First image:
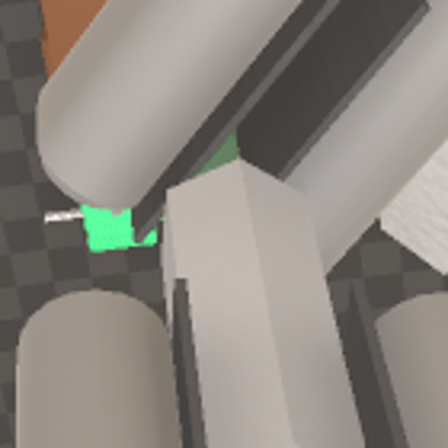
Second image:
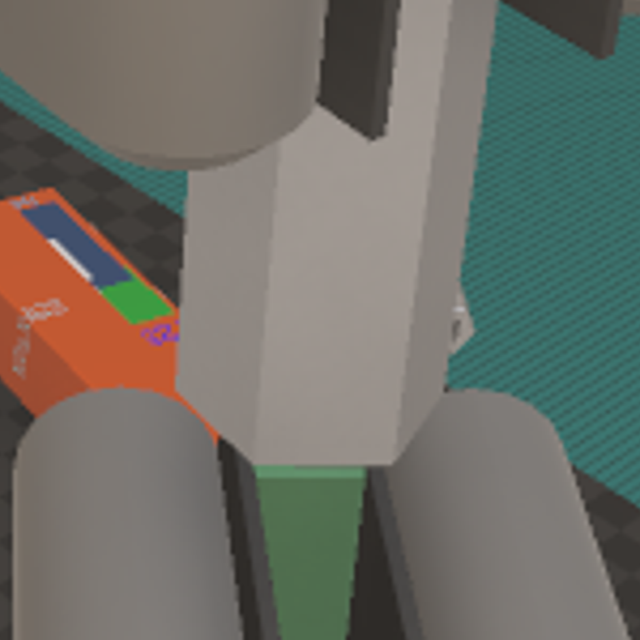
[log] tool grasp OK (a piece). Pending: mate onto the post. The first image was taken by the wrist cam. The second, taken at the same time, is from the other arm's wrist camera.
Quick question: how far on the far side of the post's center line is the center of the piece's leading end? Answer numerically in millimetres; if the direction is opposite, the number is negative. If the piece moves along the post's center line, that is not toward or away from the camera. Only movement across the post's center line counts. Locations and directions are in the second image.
-3.0

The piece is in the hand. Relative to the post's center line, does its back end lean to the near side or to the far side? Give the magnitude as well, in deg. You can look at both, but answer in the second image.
0°
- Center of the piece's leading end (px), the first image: (232, 224)
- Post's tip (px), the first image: (204, 211)
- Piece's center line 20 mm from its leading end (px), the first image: (254, 353)
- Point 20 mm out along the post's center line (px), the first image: (222, 334)
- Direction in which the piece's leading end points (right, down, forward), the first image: [0.02, -0.48, 0.88]
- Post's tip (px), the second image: (304, 443)
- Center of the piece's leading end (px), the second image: (309, 395)
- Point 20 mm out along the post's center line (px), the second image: (333, 148)
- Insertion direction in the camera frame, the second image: [0.00, 0.83, 0.55]
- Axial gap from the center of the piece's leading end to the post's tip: 5.8 mm
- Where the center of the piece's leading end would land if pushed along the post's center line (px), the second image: (301, 476)
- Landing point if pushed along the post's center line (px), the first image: (226, 191)

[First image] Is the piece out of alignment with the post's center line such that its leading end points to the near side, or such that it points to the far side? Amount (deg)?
0°
